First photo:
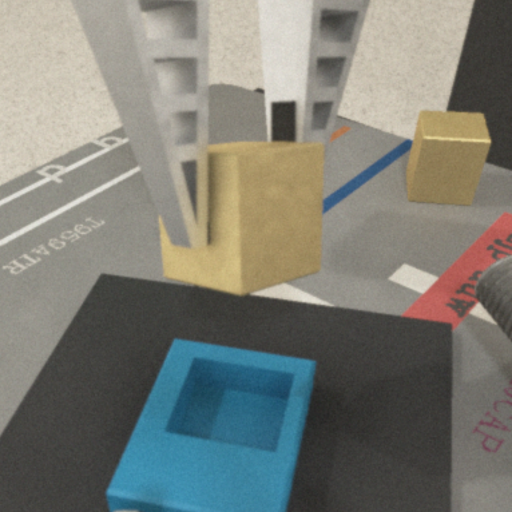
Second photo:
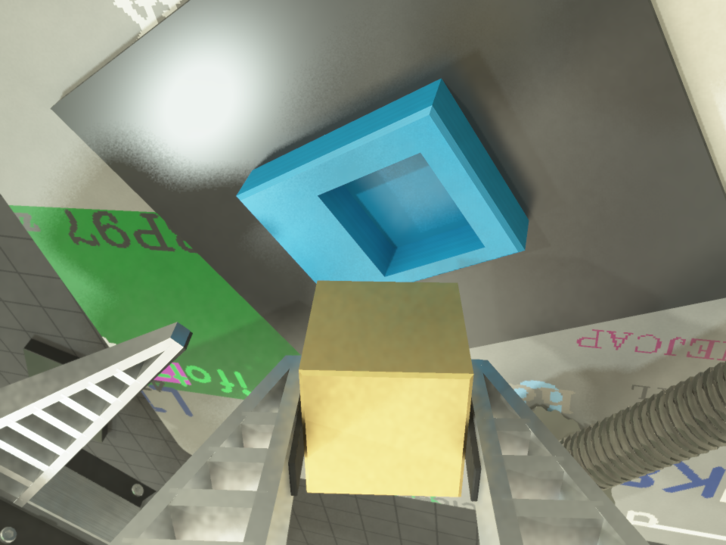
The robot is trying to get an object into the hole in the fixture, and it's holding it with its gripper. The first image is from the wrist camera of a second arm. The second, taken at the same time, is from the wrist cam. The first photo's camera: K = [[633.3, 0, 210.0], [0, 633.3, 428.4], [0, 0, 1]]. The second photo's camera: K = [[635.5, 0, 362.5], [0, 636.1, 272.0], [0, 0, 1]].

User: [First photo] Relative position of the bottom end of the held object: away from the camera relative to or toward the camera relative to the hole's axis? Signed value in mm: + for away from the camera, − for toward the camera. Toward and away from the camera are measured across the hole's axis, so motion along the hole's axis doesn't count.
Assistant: 6.2
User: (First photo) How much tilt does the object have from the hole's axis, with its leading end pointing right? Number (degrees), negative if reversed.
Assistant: 3.0
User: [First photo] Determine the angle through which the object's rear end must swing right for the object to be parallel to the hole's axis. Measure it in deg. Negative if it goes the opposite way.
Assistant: 3.0
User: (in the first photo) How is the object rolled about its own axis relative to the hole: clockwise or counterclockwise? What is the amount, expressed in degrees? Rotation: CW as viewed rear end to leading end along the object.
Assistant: clockwise, 32.7 deg
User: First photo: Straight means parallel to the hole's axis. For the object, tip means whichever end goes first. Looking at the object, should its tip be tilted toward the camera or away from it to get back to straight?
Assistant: away
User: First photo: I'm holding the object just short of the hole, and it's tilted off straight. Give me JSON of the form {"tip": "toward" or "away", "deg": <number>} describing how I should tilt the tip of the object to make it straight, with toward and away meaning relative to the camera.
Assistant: {"tip": "away", "deg": 21.3}
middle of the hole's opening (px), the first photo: (232, 401)
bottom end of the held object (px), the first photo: (241, 275)
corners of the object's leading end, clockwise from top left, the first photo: (167, 278), (242, 259), (317, 272), (241, 296)
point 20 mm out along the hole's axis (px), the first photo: (232, 350)
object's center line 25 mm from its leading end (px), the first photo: (238, 169)
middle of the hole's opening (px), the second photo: (400, 221)
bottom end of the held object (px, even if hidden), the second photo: (386, 337)
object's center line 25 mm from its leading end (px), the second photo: (384, 420)
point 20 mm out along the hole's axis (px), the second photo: (382, 276)
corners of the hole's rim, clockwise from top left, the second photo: (317, 195), (420, 152), (485, 247), (384, 277)
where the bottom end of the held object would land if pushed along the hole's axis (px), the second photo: (423, 215)
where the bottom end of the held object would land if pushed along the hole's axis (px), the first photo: (238, 386)
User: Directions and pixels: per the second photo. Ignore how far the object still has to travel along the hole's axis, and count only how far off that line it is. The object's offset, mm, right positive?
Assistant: 5.0 mm
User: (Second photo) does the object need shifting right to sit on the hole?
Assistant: no
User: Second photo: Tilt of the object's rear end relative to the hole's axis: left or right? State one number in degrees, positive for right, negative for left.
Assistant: 8.7
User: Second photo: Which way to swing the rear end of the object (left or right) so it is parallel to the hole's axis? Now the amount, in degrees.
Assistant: left, 8.7 deg
